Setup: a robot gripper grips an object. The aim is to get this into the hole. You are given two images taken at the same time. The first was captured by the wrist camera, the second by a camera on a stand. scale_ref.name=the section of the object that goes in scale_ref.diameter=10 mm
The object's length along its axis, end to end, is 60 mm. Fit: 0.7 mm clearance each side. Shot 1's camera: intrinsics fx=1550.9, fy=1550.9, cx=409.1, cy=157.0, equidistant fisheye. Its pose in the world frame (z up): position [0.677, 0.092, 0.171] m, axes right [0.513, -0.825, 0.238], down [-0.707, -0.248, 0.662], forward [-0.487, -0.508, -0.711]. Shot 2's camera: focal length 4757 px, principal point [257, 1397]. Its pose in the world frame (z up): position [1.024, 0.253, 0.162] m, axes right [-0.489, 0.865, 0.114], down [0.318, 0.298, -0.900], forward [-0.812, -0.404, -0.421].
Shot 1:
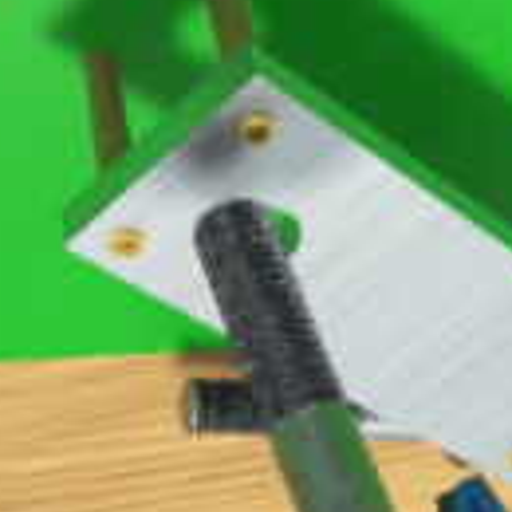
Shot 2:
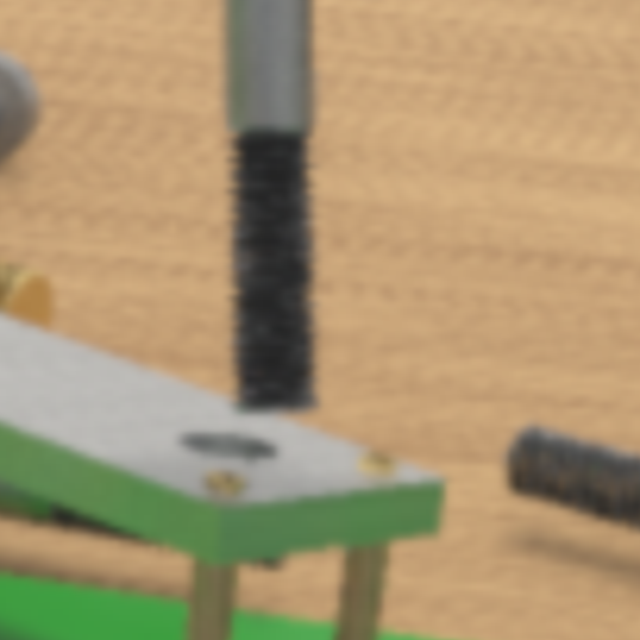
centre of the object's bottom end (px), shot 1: [230, 224]
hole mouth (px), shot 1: [258, 240]
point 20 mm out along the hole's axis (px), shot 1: [287, 359]
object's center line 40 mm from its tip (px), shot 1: [344, 508]
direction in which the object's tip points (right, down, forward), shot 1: [-0.36, -0.71, 0.61]
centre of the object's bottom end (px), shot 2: [275, 409]
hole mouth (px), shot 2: [229, 445]
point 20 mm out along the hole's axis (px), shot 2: [250, 264]
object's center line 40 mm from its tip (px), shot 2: [268, 24]
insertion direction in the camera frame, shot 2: [-0.11, 0.90, 0.42]
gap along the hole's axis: 7 mm
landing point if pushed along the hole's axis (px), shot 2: [267, 473]
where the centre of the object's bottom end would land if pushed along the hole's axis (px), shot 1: [221, 184]

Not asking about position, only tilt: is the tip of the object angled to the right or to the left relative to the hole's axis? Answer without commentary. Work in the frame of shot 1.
left

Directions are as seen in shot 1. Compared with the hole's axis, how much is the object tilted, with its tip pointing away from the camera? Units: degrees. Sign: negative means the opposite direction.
-6.8

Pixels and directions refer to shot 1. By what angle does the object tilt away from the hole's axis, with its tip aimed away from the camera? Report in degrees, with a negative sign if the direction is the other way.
-6.8

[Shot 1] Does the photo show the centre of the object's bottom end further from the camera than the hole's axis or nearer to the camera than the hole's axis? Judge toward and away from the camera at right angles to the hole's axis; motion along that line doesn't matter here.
nearer

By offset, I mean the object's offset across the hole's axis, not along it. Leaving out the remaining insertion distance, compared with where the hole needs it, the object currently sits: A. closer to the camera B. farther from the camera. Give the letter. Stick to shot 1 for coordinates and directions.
A
